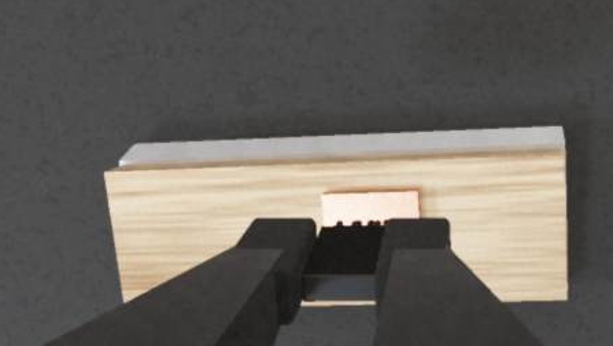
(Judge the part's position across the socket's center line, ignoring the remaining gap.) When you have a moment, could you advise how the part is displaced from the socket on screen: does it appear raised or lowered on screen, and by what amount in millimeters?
Raised, 7.3 mm
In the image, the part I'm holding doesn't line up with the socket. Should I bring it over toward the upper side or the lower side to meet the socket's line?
lower
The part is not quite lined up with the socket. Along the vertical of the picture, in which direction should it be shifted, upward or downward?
Downward
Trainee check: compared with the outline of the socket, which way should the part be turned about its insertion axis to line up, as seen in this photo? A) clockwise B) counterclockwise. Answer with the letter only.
B
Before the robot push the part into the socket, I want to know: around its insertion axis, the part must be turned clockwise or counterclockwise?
Counterclockwise
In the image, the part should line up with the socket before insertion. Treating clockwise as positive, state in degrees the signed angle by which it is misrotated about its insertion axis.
+3°
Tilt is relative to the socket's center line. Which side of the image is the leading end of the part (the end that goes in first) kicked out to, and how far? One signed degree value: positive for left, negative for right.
5°
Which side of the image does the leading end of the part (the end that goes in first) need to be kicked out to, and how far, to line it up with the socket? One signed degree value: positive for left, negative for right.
-5°
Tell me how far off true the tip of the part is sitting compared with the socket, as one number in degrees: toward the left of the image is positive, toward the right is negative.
5°
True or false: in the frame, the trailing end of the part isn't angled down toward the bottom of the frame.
False
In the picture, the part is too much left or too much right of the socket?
Too much right
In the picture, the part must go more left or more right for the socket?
More left
